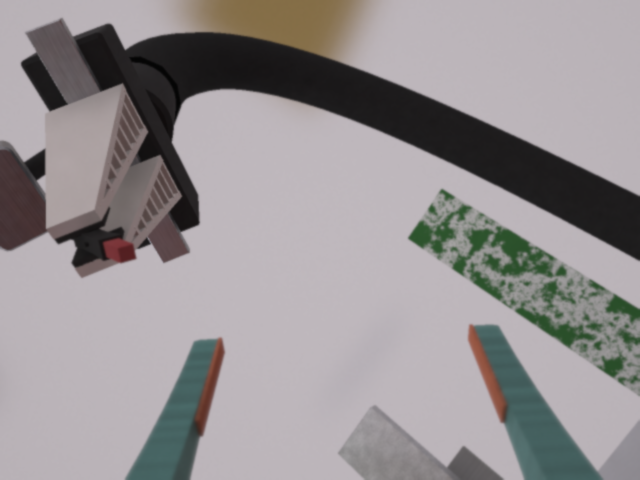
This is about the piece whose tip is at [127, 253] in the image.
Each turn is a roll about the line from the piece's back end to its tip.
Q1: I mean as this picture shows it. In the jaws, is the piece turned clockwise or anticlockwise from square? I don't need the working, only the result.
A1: Clockwise
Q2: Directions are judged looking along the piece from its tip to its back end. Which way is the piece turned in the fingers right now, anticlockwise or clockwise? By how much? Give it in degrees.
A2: Clockwise, 19°
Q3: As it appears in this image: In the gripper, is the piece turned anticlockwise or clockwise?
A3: Clockwise
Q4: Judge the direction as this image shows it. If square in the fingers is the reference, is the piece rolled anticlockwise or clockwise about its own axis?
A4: Clockwise
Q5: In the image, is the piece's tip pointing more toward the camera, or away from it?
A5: Toward
